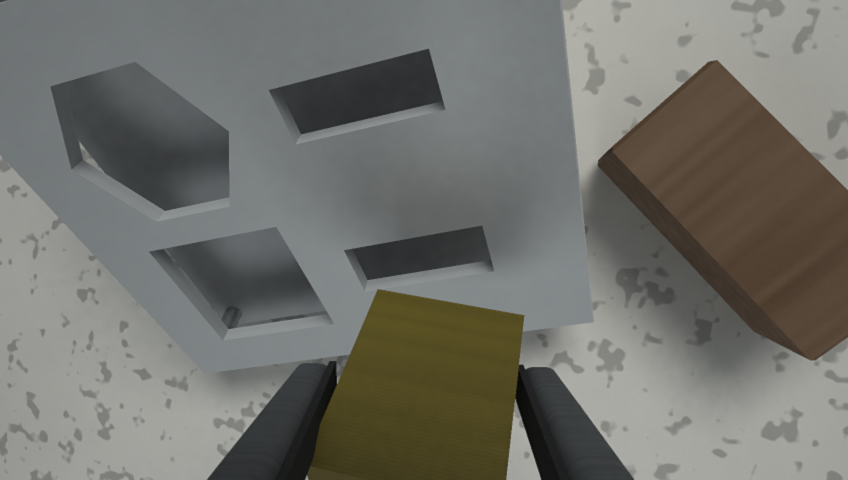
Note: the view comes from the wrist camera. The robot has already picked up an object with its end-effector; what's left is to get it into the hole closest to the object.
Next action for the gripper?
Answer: Tilt the object's tail end 9.5° to the right, pivoting on its leading end. Twist it 16.5° anticlockwise, as seen from its tail end. Shift the object 7.1 mm to the left and 2.6 mm nearer to the camera. Then push it straight in.

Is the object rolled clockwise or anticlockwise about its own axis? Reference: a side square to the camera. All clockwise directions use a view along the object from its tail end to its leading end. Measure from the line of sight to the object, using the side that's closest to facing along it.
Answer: anticlockwise
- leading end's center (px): (448, 320)
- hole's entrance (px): (419, 260)
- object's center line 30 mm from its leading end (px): (411, 462)
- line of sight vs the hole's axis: 42.4°
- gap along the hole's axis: 14.7 mm
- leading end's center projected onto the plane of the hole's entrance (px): (450, 271)
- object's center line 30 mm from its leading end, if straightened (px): (442, 464)
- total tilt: 9.6°
